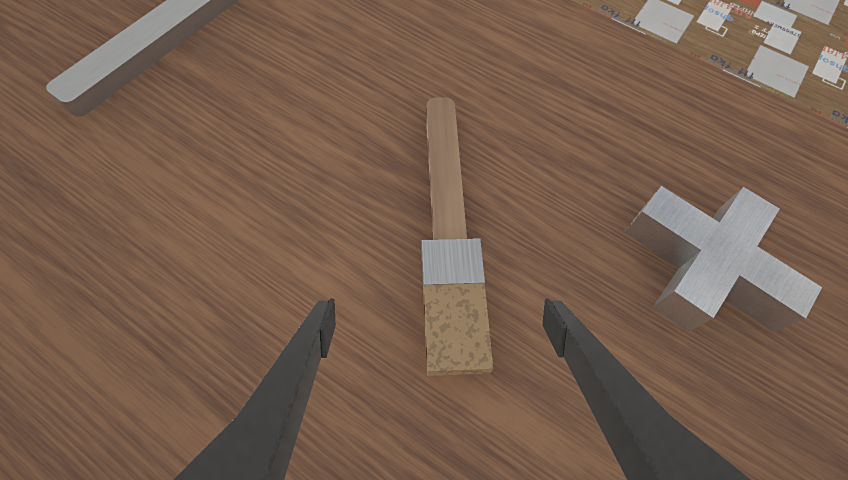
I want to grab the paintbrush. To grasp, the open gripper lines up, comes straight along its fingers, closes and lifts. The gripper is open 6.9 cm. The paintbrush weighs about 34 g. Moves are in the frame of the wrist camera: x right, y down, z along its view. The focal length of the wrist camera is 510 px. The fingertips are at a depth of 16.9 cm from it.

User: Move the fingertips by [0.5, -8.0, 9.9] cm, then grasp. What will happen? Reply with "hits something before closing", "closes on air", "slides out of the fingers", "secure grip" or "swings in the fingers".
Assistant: closes on air

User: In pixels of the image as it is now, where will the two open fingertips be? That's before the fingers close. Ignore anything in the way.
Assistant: [378, 132] and [509, 133]

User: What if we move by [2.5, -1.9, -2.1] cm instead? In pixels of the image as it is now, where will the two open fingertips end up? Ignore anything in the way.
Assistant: [409, 255] and [646, 256]

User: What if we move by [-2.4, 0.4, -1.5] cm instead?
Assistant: [246, 333] and [475, 333]
